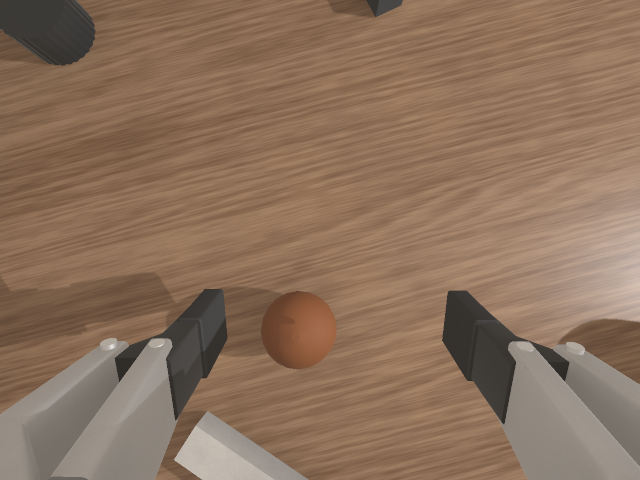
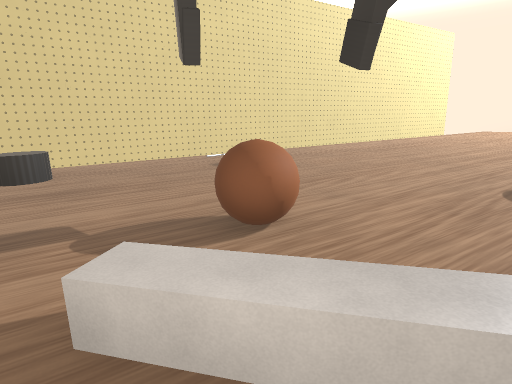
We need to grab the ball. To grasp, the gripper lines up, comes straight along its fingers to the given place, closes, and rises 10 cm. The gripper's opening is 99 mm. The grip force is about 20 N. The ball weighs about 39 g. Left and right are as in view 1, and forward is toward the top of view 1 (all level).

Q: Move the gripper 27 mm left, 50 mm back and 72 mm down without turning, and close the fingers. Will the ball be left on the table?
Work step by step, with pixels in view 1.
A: Open fingertips: (217, 374) and (365, 376)
Their height above the table: 22 mm
Way in: clear.
The fingers overlap it by 9 mm from their tips.
They meet a corner or a slope.
That's too steep for friction to hold.
Answer: Yes

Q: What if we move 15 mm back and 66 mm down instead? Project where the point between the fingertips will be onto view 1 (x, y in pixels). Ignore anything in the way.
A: (331, 323)

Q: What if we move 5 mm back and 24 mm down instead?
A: (333, 319)

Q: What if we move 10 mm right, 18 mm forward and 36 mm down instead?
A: (350, 273)

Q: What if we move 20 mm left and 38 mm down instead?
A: (297, 305)
